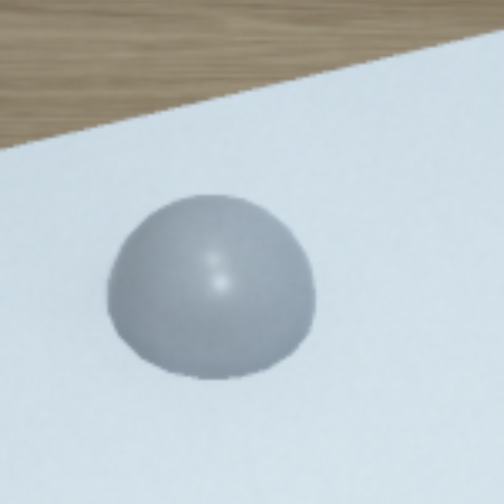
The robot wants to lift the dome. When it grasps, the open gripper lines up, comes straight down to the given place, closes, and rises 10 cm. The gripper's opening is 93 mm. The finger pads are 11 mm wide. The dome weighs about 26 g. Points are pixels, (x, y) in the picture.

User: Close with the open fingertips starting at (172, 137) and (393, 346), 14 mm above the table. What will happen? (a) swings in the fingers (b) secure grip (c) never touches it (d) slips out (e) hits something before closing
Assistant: d
